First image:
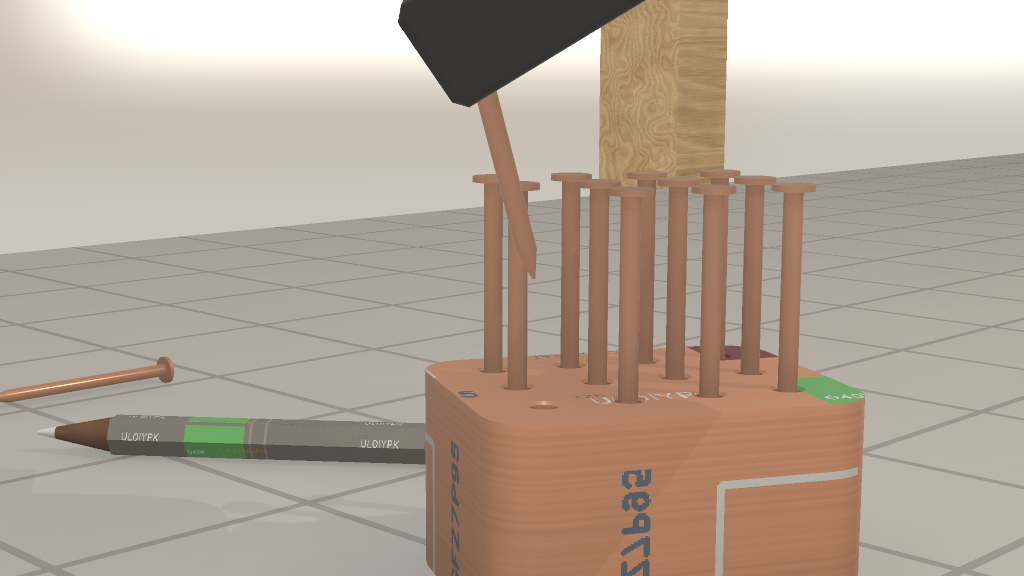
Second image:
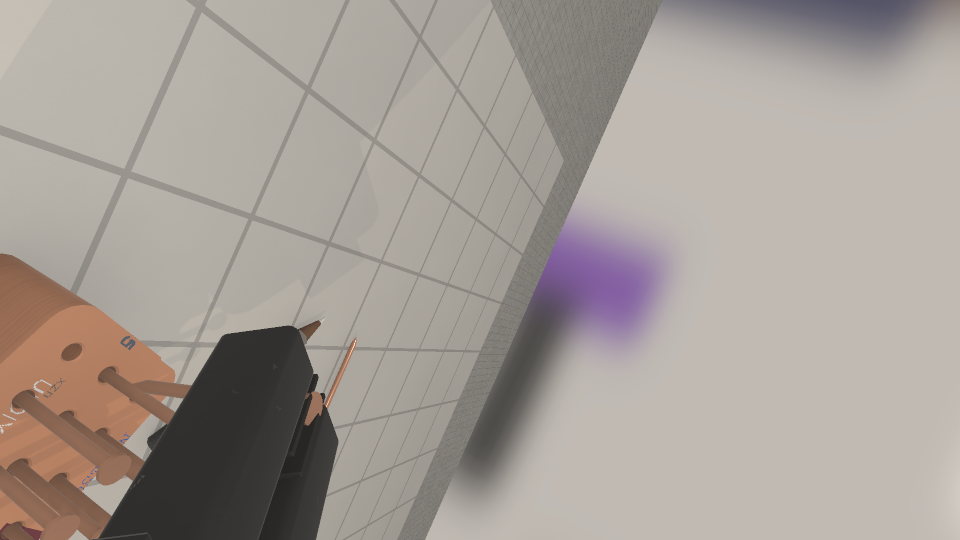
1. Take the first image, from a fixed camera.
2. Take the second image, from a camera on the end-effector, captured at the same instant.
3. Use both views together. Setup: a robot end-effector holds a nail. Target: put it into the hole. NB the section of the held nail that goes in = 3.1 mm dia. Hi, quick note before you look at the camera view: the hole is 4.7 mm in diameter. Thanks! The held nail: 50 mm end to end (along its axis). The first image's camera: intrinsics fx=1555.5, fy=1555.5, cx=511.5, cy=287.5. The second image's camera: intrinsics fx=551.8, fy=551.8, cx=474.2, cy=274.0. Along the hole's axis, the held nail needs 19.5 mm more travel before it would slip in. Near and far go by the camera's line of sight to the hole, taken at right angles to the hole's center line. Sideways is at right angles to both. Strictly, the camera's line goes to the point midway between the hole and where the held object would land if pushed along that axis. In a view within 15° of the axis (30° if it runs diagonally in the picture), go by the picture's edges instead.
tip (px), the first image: [533, 278]
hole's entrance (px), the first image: [544, 405]
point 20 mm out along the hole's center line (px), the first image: [545, 275]
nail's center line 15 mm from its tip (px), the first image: [510, 187]
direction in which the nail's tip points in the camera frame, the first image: [0.24, 0.89, 0.40]
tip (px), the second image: [132, 384]
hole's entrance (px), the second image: [73, 353]
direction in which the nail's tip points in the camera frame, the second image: [-0.95, -0.03, 0.32]
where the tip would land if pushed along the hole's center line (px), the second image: [80, 349]
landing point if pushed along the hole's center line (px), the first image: [533, 404]
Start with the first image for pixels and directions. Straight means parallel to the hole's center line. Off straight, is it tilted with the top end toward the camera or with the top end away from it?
Top toward
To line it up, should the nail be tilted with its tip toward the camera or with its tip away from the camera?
Tilt it 15° with its tip toward the camera.
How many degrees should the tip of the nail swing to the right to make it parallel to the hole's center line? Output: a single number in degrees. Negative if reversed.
-14
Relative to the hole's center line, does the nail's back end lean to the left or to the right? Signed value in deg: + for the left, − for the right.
14
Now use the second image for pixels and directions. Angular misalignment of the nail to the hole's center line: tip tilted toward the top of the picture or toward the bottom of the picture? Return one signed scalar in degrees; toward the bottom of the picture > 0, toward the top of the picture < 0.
17
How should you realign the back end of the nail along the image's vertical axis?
Tilt it down
